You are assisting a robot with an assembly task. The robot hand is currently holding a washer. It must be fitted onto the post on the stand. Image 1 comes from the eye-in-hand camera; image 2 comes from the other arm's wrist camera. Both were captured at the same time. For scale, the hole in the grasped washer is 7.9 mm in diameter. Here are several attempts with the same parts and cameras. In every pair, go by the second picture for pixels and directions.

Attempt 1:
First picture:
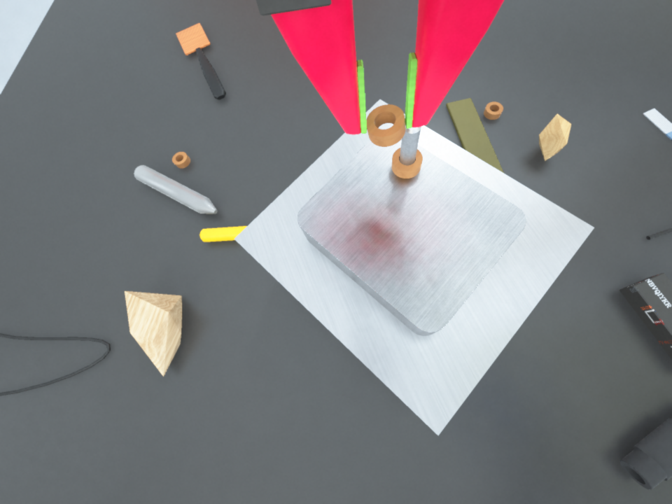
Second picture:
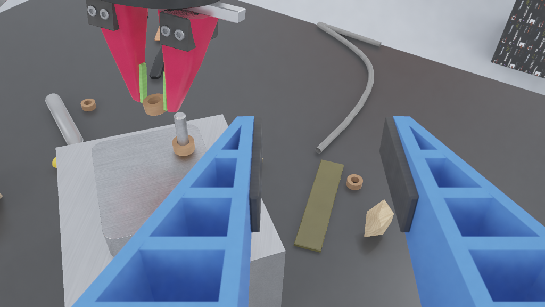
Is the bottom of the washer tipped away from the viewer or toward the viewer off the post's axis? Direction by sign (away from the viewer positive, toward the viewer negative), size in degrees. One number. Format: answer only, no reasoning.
-4.1
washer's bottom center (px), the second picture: (157, 108)

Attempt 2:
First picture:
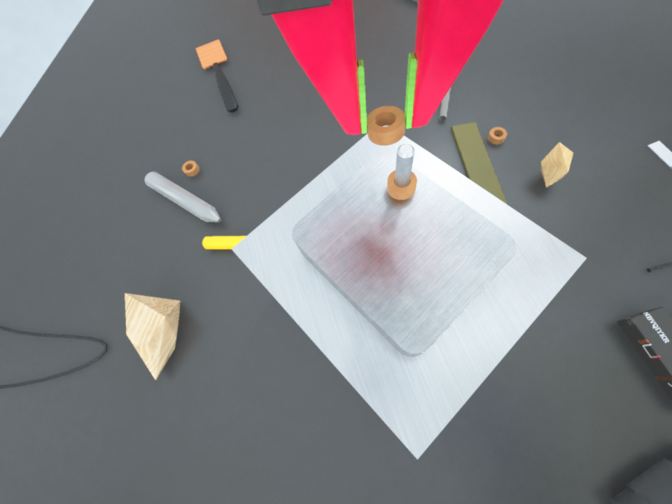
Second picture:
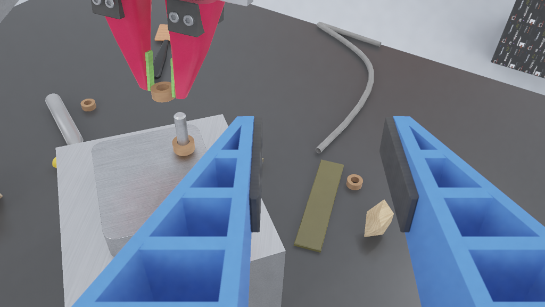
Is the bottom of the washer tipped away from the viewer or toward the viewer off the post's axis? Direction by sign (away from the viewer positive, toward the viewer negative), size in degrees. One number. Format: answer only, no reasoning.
-6.8
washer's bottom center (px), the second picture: (164, 96)

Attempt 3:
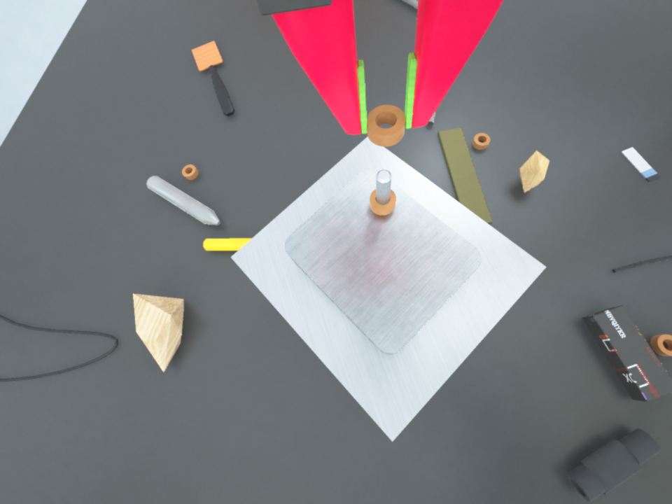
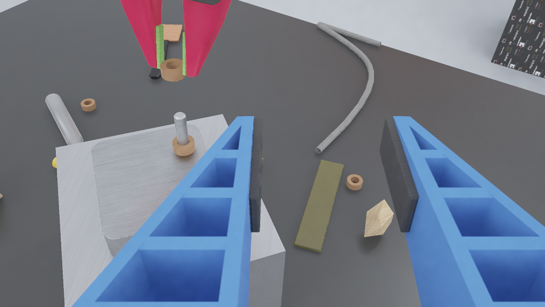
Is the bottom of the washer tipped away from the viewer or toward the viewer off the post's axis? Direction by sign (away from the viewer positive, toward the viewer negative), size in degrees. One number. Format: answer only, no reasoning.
0.0
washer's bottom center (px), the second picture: (174, 74)

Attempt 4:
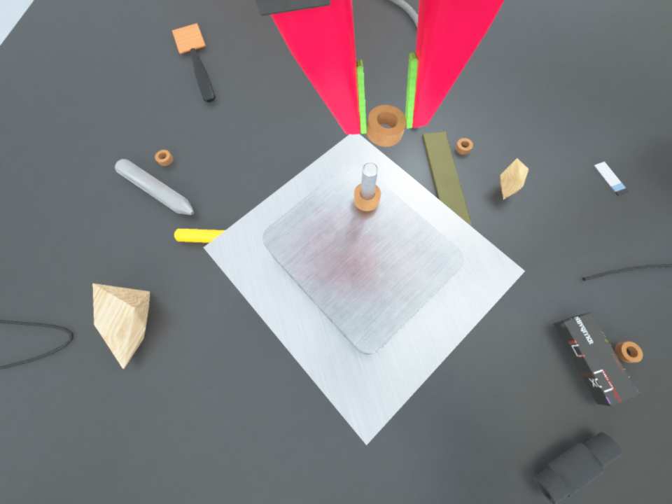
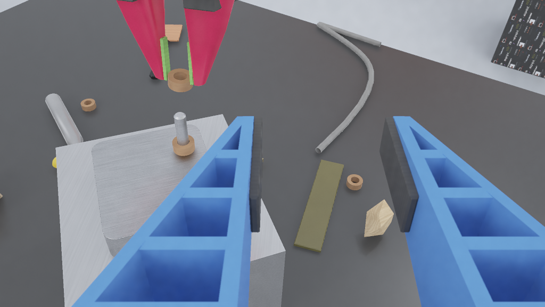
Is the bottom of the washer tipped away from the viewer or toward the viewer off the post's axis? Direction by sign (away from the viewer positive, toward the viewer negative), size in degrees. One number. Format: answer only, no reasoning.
3.1
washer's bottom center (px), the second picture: (180, 84)

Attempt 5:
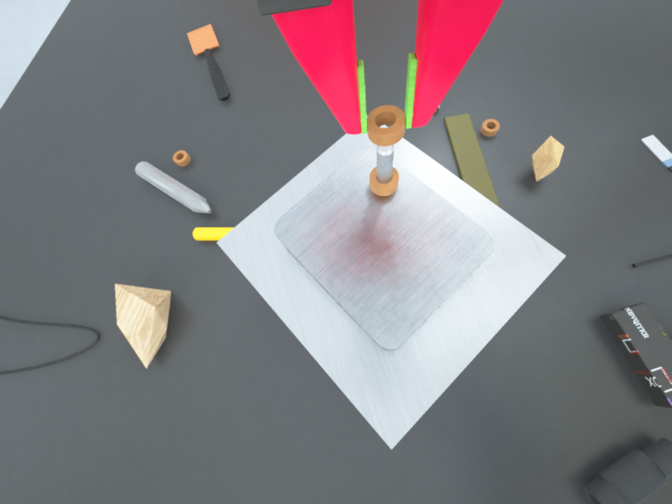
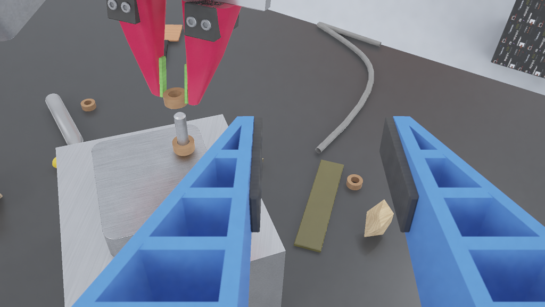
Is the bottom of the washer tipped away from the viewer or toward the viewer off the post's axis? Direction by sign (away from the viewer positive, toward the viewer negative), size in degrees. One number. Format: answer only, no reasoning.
-4.6
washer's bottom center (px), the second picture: (176, 102)
